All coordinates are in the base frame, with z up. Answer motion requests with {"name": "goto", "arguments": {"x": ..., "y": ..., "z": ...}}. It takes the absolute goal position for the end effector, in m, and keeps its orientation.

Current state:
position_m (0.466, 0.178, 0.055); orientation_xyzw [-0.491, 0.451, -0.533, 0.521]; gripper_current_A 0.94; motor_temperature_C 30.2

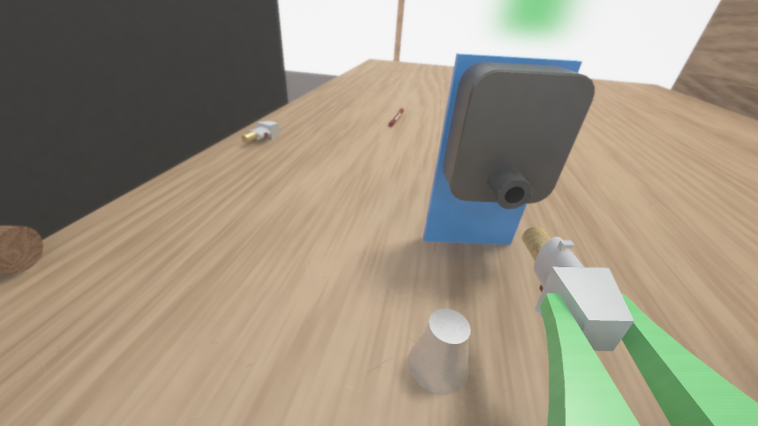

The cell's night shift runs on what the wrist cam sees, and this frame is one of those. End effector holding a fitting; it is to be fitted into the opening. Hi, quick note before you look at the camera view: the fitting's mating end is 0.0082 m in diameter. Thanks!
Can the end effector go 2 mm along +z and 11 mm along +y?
{"name": "goto", "arguments": {"x": 0.466, "y": 0.189, "z": 0.057}}
